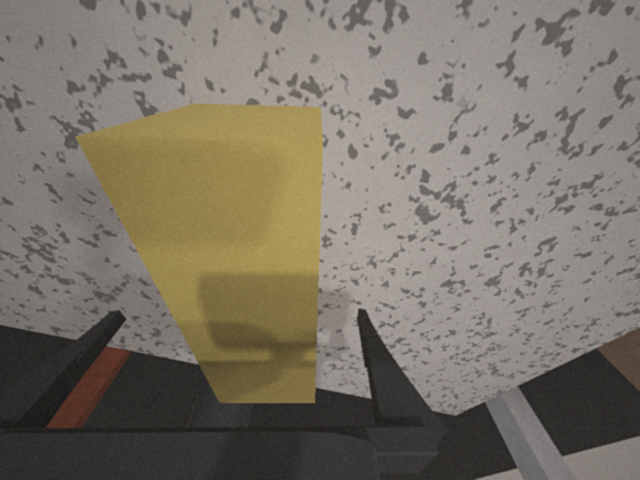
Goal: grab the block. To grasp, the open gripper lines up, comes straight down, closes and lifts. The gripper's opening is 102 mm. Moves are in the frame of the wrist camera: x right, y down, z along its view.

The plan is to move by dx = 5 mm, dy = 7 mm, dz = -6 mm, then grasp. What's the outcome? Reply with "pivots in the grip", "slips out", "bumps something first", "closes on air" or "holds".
closes on air

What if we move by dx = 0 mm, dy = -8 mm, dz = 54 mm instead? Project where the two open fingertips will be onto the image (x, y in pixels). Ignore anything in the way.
(190, 277) and (344, 276)

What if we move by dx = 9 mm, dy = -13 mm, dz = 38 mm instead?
(190, 272) and (361, 272)

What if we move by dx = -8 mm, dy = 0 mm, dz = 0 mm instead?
(104, 314) and (338, 313)

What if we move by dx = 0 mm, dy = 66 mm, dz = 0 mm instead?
(123, 464) and (357, 463)
